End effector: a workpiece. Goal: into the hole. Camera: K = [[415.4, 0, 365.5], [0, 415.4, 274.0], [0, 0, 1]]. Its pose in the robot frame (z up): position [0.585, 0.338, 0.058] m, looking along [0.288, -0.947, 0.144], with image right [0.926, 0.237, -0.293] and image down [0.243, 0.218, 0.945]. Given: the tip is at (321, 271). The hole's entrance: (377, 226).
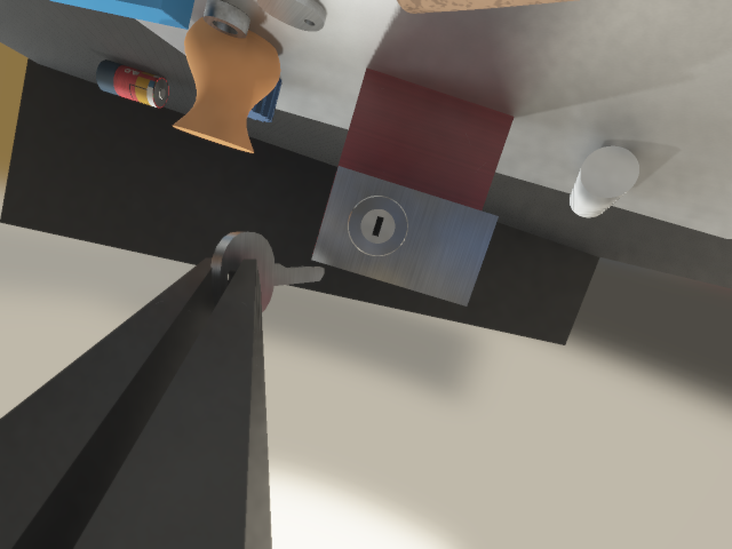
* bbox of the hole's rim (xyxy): [371, 215, 384, 236]
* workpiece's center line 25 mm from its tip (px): (283, 273)
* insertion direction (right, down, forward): [-0.01, -0.16, 0.99]
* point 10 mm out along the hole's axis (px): (379, 227)

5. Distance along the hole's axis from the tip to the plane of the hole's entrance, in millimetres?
Can't tell exactly from nearly end-on: about 3 to 19 mm. A side view would settle it.
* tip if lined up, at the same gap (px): (378, 227)
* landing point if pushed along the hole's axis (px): (323, 267)

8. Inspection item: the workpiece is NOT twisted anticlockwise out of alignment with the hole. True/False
False

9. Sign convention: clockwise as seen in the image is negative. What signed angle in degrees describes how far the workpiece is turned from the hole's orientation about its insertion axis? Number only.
16

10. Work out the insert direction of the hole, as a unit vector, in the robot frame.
[0.23, -0.97, 0.00]

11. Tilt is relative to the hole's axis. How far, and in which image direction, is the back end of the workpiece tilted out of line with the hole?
22° to the left

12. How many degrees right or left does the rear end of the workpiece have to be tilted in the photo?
22° right.

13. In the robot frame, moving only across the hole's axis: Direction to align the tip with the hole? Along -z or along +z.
-z

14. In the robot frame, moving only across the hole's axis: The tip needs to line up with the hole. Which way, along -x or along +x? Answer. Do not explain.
+x

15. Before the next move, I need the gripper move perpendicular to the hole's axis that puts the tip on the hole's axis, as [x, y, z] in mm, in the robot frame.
[14.3, 3.5, -20.6]

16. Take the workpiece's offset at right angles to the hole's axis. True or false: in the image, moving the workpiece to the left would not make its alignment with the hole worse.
False

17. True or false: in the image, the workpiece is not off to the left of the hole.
False

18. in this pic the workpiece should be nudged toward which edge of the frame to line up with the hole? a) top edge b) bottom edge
a

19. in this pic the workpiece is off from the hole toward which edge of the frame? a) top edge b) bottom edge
b

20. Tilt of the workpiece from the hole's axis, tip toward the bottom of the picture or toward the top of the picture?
down
